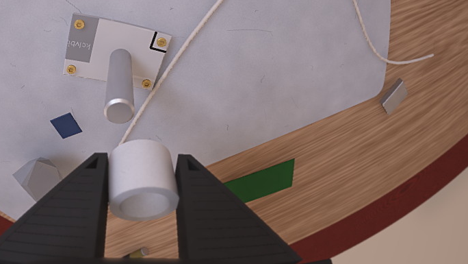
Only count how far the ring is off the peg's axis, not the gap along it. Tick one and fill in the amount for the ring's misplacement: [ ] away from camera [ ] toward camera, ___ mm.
Away from camera, 7.1 mm
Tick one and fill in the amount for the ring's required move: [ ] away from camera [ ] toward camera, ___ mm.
Toward camera, 7.1 mm
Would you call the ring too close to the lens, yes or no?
No
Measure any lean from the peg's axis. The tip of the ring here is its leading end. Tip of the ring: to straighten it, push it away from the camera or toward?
Away
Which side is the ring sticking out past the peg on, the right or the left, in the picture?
right
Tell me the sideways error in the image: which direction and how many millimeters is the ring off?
Right, 7.8 mm
